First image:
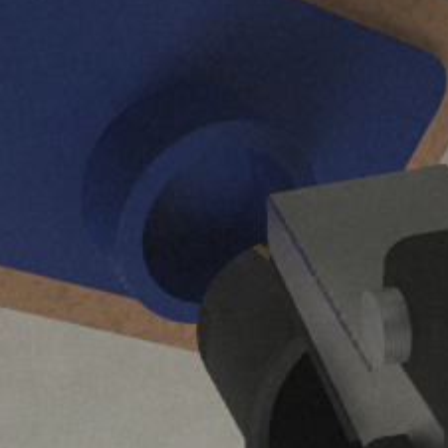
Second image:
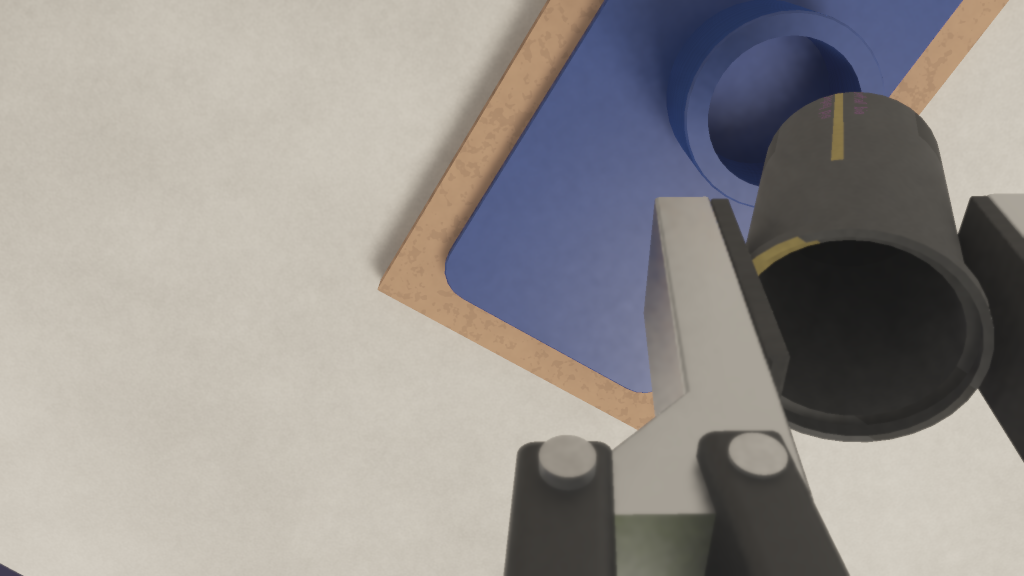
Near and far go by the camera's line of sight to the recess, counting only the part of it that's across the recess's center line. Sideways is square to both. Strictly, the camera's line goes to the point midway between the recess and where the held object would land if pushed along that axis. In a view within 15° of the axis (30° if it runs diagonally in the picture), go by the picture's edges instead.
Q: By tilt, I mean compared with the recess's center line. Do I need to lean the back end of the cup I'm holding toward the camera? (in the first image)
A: No.

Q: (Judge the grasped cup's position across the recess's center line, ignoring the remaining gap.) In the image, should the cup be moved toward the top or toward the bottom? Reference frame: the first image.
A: Top

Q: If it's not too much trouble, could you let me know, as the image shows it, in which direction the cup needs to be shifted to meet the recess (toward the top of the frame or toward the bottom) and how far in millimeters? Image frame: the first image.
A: Toward the top of the frame, 3.5 mm
